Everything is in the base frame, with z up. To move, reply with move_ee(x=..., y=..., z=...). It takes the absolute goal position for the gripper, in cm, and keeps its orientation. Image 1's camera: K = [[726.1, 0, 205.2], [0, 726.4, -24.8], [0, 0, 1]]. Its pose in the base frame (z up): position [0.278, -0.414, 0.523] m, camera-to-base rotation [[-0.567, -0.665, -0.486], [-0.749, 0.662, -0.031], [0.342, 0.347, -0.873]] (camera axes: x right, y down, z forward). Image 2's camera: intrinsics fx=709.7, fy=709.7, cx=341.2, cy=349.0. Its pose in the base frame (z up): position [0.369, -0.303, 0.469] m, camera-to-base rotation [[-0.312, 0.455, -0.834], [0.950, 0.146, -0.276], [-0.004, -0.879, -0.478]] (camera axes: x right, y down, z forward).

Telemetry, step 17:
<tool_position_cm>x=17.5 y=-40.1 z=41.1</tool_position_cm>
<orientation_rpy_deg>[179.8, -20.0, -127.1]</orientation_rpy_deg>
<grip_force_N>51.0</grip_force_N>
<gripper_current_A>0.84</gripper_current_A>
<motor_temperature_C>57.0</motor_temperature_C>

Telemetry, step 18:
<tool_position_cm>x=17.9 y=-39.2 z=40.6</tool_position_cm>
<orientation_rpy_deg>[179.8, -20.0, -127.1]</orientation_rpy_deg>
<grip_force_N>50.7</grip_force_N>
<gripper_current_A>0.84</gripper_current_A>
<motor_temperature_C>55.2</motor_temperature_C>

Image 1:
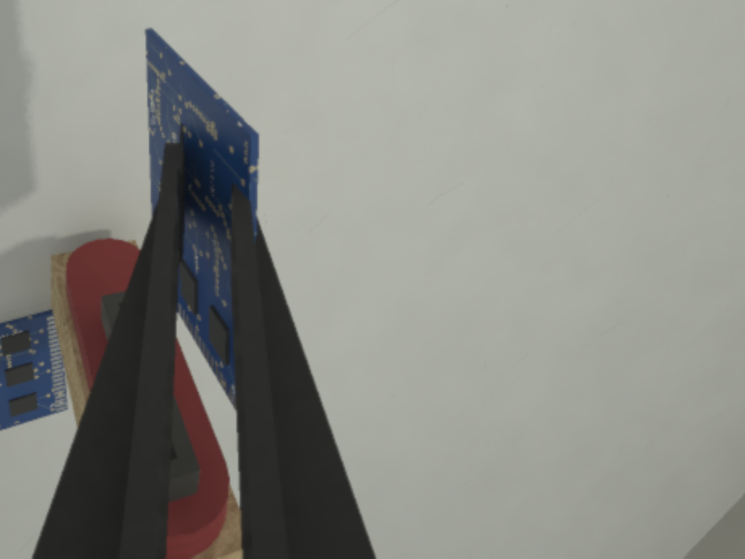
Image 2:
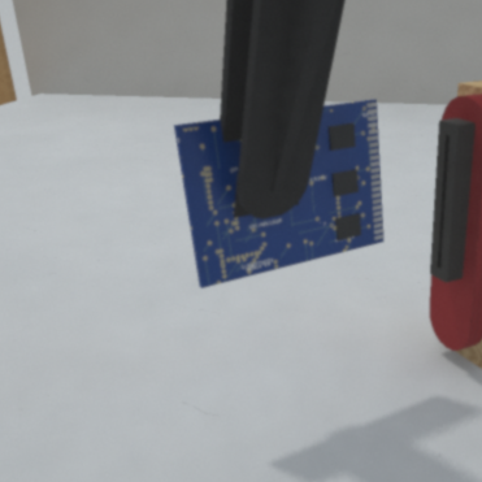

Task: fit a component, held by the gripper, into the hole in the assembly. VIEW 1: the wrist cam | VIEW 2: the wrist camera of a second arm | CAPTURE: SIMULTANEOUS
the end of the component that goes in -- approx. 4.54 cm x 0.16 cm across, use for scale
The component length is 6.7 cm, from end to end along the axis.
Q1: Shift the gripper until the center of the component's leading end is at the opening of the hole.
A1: move_ee(x=16.9, y=-37.2, z=39.4)
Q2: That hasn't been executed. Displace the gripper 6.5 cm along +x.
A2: move_ee(x=24.4, y=-39.2, z=40.6)
